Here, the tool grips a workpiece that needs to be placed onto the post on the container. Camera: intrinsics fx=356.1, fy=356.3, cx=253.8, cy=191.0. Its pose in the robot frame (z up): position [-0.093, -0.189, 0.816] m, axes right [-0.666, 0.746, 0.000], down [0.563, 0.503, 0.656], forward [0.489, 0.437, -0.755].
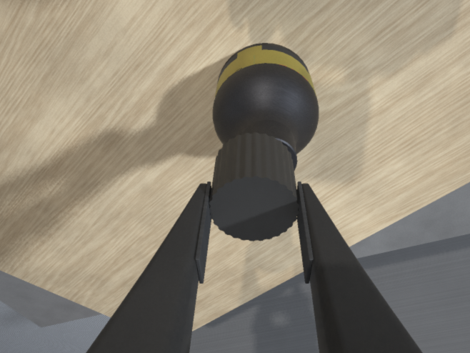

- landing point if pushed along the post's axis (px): (254, 156)
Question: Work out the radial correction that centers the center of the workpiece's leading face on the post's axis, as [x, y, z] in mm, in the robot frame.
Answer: [-1.4, 7.3, 0.0]
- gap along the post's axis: 7.2 mm
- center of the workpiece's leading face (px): (254, 165)
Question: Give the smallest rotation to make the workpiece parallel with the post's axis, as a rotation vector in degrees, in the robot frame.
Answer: [0, 0, 0]
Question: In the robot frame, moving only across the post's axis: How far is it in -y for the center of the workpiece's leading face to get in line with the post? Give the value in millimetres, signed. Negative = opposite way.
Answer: -7.3
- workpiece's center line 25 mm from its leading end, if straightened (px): (253, 204)
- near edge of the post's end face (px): (267, 138)
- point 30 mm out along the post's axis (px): (270, 207)
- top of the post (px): (267, 163)
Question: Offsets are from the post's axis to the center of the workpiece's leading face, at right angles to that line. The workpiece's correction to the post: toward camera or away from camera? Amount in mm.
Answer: Away from camera, 4.0 mm.
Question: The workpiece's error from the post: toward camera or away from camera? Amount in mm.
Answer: Toward camera, 4.0 mm.
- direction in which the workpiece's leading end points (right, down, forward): [0.00, -0.66, 0.75]
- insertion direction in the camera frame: [0.00, -0.66, 0.75]
